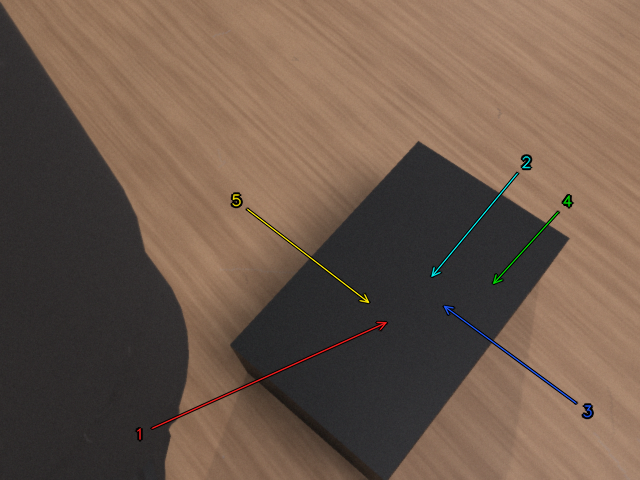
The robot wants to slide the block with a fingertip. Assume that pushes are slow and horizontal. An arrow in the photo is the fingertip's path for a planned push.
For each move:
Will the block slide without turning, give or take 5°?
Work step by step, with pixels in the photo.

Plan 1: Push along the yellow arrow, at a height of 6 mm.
Center of mass: (400, 308)
Path: (247, 209) to (368, 302)
Looking along the push, its line passes 2 mm right of the center of mass.
That leaves almost no lever to turn it.
Answer: Yes
